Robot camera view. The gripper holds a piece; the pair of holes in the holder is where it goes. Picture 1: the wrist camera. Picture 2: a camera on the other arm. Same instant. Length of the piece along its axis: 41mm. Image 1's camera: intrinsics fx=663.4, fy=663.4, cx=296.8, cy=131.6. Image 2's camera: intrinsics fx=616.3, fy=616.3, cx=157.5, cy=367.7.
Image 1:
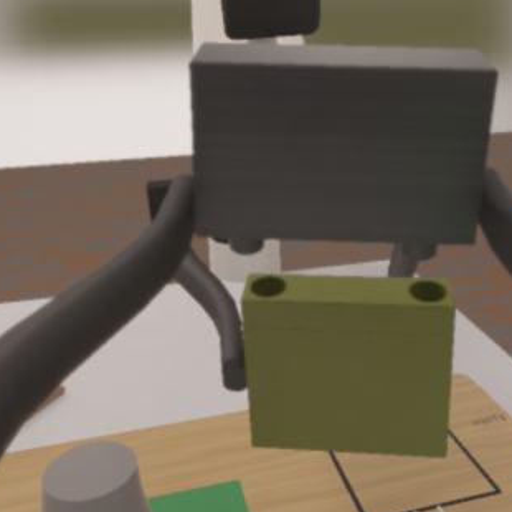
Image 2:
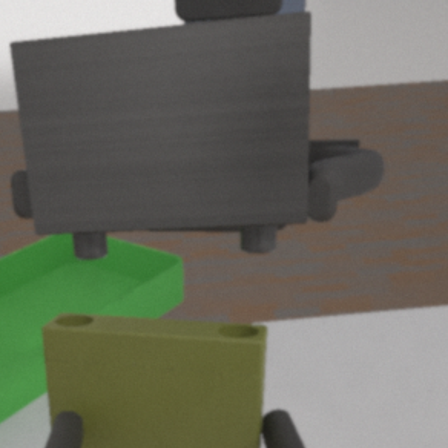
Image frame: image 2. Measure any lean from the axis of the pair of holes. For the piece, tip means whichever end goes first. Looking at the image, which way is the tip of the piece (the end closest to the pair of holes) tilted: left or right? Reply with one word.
right

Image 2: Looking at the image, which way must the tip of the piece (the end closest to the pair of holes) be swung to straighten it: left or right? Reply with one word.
left

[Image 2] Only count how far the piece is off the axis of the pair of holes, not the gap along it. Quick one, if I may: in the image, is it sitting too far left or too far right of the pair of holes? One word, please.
right

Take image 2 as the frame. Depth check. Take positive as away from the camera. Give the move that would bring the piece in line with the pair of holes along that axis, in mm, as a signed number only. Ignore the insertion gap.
-6

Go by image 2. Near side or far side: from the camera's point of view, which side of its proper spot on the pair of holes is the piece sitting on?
Far side

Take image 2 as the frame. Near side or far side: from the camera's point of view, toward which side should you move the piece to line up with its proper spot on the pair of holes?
Near side
